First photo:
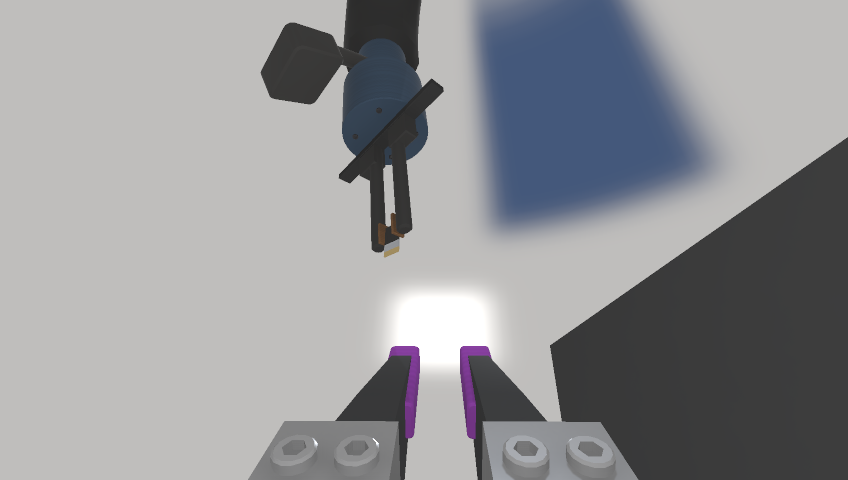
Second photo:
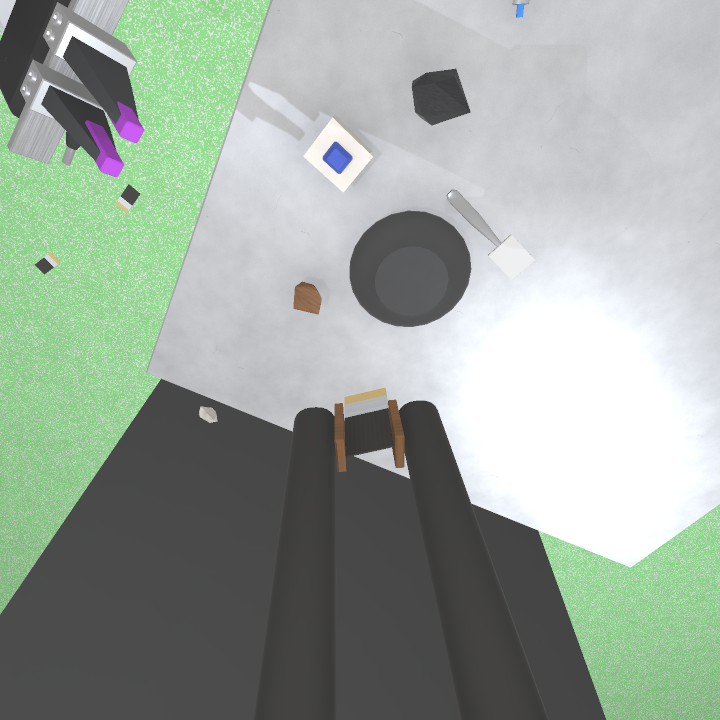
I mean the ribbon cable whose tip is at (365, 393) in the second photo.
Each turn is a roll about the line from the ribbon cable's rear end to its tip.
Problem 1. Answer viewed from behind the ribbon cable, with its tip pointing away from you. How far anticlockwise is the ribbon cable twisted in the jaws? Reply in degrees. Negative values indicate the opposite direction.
13
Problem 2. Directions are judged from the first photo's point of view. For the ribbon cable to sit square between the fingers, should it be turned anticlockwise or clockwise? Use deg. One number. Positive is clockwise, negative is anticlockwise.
-13
